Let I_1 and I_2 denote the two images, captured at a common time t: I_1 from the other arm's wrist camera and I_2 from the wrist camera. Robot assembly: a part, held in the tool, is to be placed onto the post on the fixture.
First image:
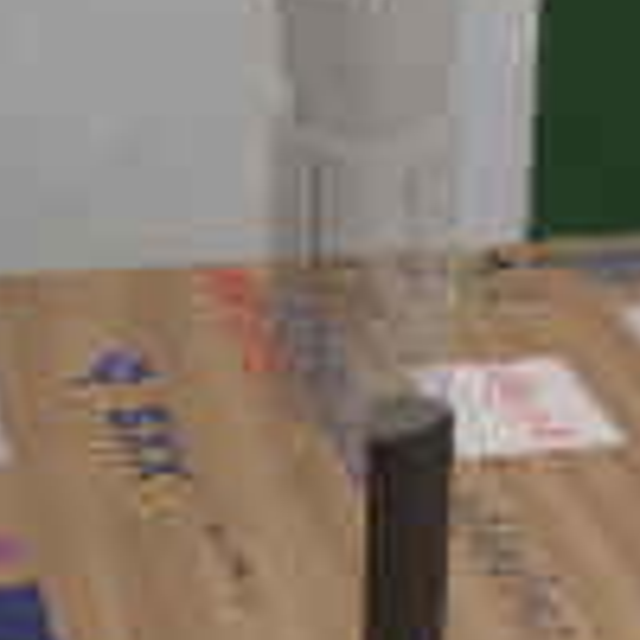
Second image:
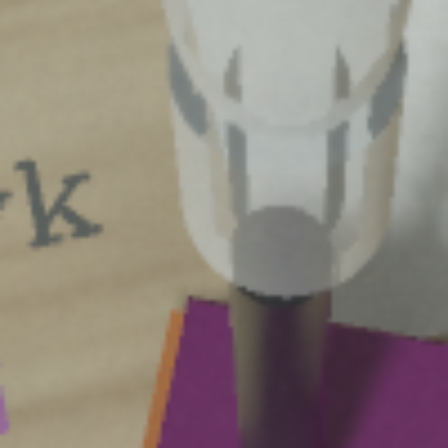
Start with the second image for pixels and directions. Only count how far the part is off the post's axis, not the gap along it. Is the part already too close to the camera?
No
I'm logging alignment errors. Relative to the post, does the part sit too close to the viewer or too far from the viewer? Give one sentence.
It sits too far from the viewer.
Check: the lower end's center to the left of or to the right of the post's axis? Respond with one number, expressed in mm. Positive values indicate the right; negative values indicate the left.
0.5
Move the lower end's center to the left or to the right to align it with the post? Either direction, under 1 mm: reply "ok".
ok
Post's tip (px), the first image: [410, 412]
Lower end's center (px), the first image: [360, 404]
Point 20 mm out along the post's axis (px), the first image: [418, 174]
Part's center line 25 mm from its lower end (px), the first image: [366, 101]
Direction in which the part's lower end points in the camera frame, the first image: [-0.04, 0.88, 0.48]
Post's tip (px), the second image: [280, 255]
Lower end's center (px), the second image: [287, 195]
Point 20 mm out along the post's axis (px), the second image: [279, 148]
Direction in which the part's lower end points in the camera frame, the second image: [0.00, 0.50, 0.87]
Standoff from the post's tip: 0.4 mm
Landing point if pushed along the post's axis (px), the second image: [287, 198]
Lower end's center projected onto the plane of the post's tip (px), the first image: [360, 409]
